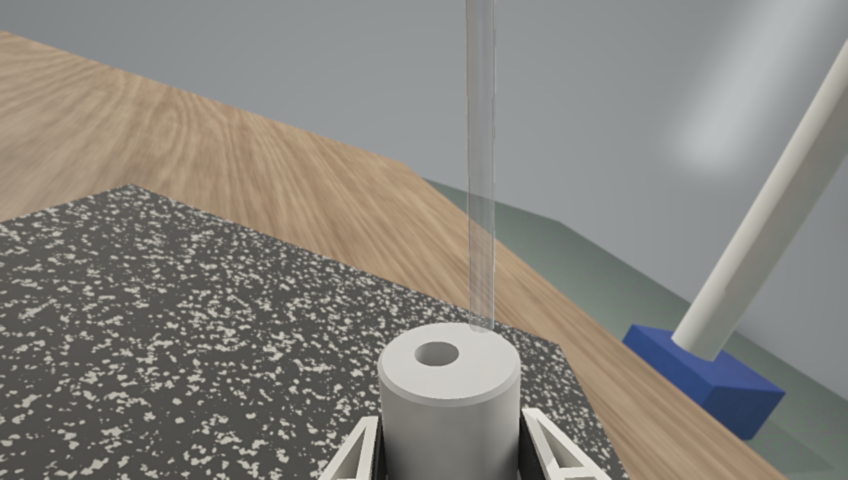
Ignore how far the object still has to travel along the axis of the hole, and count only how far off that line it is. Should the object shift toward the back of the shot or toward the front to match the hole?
Toward the back
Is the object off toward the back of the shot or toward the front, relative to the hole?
Toward the front
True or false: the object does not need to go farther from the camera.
False
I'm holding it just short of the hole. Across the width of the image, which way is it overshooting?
To the right.
